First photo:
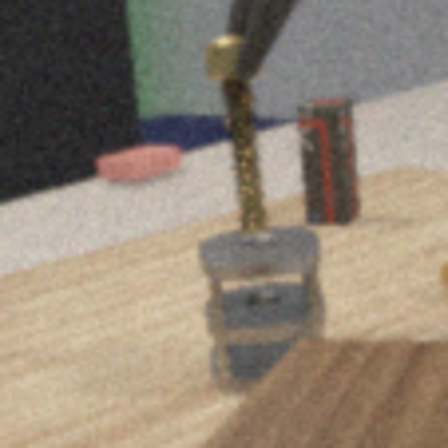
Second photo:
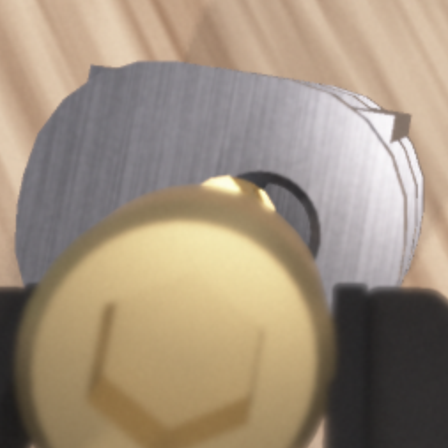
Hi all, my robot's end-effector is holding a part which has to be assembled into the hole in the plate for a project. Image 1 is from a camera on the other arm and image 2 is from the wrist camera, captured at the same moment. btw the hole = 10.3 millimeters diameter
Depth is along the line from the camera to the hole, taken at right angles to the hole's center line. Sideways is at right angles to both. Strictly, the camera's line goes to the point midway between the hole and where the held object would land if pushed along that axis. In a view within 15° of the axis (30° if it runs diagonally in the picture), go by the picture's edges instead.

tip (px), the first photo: (255, 233)
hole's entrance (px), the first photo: (257, 239)
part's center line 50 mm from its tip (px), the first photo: (233, 55)
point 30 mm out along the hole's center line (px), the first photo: (248, 134)
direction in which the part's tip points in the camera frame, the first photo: [0.13, 0.99, -0.01]
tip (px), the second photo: (227, 225)
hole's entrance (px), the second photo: (259, 233)
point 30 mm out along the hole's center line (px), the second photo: (169, 285)
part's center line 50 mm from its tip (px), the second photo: (183, 345)
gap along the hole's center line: 2.7 mm
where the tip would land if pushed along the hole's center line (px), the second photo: (234, 222)
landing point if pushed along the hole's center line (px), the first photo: (255, 242)
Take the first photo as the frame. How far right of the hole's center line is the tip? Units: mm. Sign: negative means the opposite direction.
-0.6
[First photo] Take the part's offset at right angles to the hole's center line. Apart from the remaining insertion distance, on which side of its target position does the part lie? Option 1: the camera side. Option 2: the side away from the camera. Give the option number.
1
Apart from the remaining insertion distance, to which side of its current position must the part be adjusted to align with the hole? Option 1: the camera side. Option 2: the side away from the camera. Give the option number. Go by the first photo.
2
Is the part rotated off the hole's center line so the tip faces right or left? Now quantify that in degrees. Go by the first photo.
right, 2°
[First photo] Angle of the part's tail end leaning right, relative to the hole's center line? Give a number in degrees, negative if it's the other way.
-2
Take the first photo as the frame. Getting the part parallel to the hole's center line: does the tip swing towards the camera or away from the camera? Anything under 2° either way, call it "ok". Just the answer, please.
away
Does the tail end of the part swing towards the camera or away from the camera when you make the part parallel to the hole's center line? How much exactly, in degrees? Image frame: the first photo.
towards, 12°
